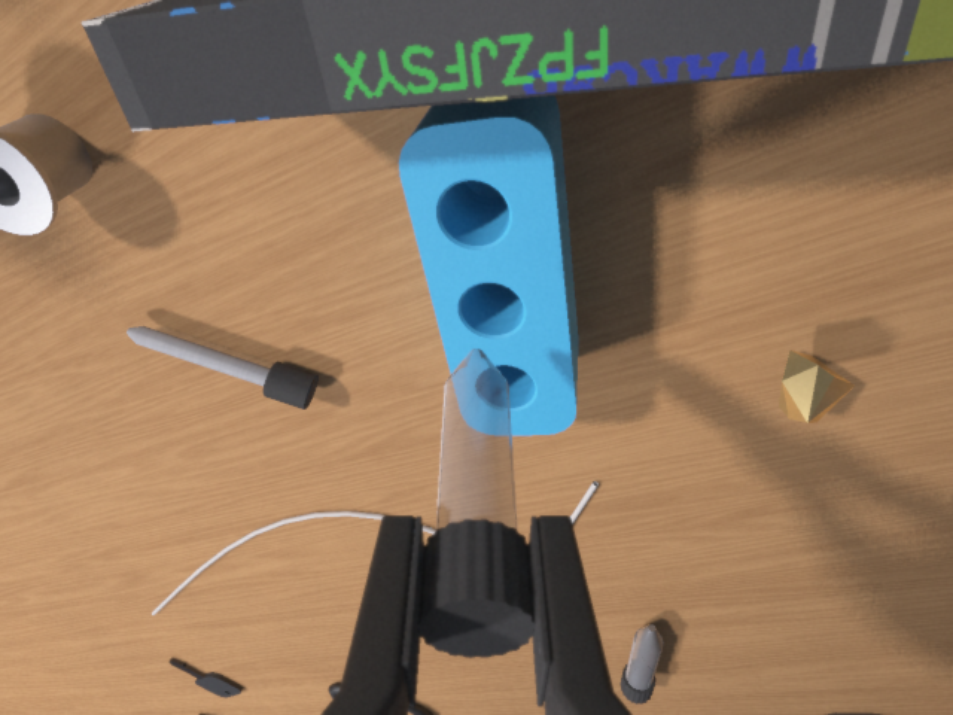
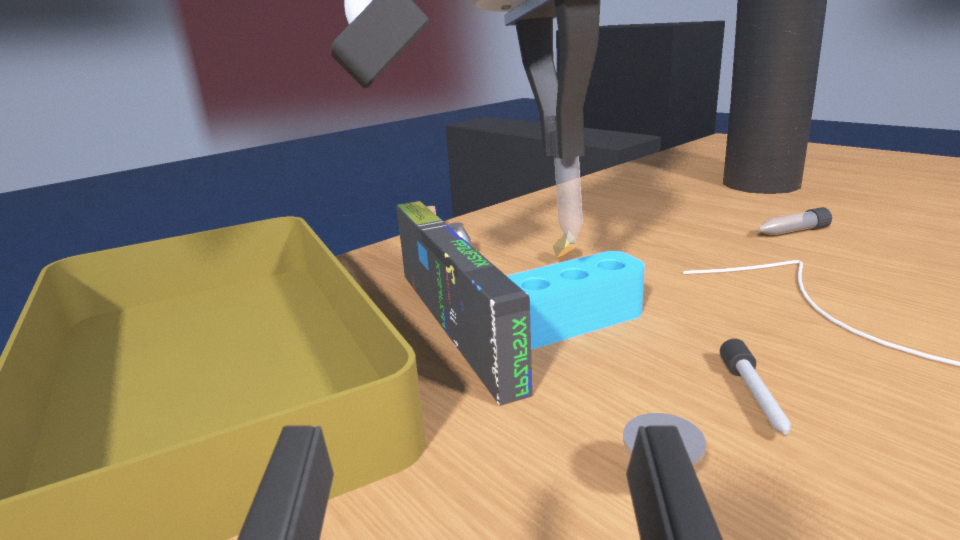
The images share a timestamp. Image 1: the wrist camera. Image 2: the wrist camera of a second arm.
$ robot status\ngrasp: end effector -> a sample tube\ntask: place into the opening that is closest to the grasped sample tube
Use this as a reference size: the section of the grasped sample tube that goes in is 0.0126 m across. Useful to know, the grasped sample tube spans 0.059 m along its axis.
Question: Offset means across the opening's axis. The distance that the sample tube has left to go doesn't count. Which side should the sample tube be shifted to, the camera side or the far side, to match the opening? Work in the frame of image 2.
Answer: The far side, 1.4 mm.
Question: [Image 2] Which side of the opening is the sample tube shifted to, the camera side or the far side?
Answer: The camera side, 1.4 mm.
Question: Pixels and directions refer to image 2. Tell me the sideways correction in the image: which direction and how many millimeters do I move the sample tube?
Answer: Right, 1.1 mm
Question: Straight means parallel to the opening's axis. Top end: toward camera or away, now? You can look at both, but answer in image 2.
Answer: away
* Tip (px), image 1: [476, 354]
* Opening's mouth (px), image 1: [491, 311]
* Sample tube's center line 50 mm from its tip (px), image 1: [476, 568]
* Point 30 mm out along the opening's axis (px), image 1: [471, 397]
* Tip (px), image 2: [572, 243]
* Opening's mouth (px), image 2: [574, 273]
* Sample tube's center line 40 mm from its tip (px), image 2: [567, 168]
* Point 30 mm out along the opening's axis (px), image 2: [574, 221]
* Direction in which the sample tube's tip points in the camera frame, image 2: [0.10, 0.96, 0.26]
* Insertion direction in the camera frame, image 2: [0.06, 0.92, 0.39]
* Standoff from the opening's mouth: 0.0183 m
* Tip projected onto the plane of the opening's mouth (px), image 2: [572, 274]
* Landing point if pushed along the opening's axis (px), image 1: [488, 305]
